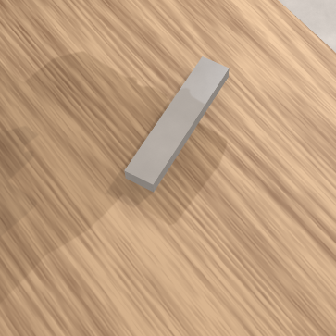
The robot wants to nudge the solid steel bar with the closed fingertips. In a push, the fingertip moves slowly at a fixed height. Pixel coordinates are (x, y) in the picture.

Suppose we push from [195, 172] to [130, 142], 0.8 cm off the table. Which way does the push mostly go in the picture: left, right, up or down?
left

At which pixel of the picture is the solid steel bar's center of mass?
[179, 121]

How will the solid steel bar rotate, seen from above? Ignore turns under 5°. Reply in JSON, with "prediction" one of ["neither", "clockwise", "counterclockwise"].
{"prediction": "clockwise"}
